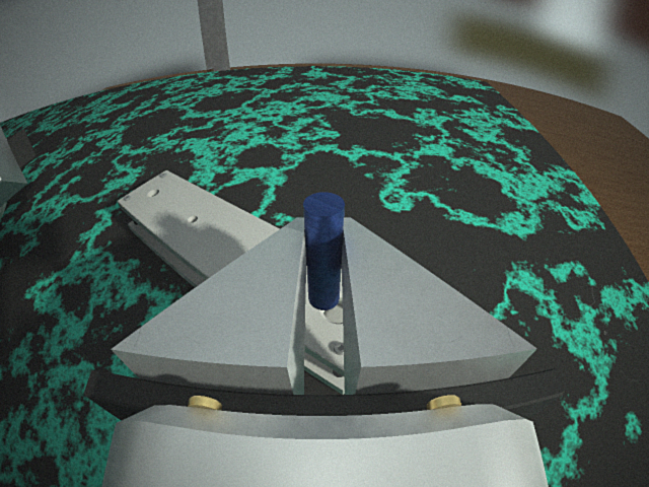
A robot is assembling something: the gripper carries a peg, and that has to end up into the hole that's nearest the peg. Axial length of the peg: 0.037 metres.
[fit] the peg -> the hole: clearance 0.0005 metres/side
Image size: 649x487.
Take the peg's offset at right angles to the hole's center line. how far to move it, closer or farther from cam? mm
farther, 2.4 mm

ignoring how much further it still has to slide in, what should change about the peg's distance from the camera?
make it farther

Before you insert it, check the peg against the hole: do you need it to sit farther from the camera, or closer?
Farther

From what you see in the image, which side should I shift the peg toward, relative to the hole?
The right

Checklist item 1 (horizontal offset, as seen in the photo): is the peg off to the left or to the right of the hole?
Left

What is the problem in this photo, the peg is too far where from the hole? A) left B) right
A
